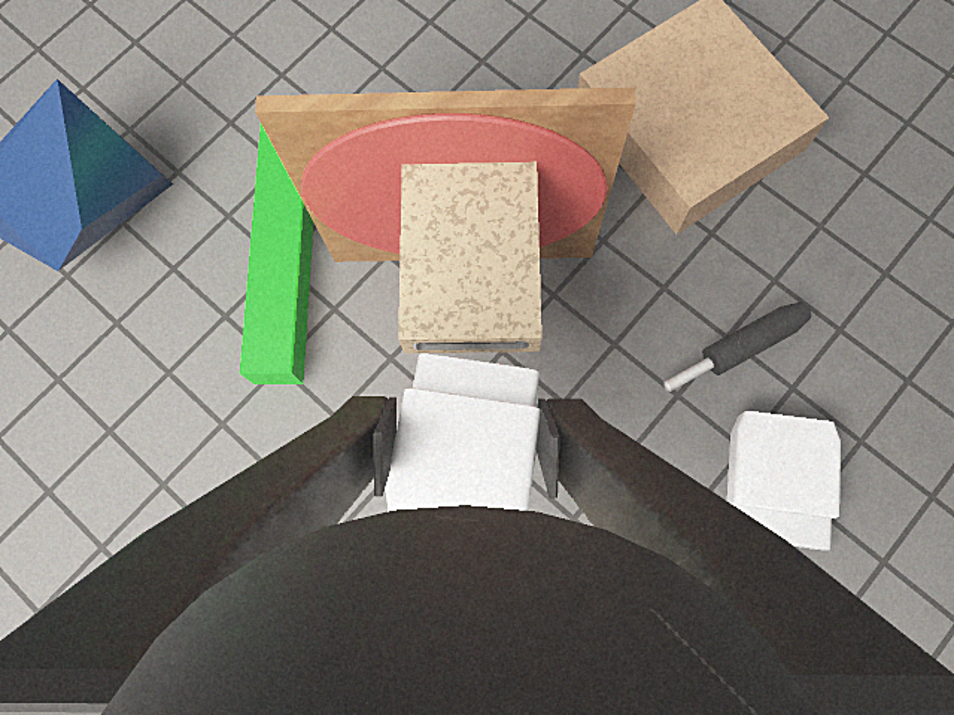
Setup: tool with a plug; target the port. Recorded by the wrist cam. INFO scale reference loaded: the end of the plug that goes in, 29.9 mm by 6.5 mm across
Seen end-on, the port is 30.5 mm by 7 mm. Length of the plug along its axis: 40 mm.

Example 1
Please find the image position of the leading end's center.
(479, 365)
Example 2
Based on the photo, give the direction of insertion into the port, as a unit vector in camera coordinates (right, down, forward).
[-0.01, -0.96, 0.26]
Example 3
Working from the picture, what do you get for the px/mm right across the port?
3.8
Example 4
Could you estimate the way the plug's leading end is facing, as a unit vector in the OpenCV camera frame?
[0.15, -0.92, 0.35]
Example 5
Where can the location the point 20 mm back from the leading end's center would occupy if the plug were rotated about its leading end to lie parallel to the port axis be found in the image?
(479, 446)
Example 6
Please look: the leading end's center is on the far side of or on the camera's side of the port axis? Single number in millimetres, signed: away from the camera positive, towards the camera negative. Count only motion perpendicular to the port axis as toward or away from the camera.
-11
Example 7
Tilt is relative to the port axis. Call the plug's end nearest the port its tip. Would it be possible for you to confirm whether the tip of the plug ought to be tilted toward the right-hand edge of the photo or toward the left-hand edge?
It ought to be tilted toward the left-hand edge.
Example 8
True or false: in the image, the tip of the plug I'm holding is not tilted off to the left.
True
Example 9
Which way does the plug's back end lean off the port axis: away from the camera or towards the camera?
towards
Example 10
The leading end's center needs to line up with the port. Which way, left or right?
left
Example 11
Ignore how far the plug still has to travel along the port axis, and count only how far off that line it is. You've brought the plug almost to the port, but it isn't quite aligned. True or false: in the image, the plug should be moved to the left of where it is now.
True
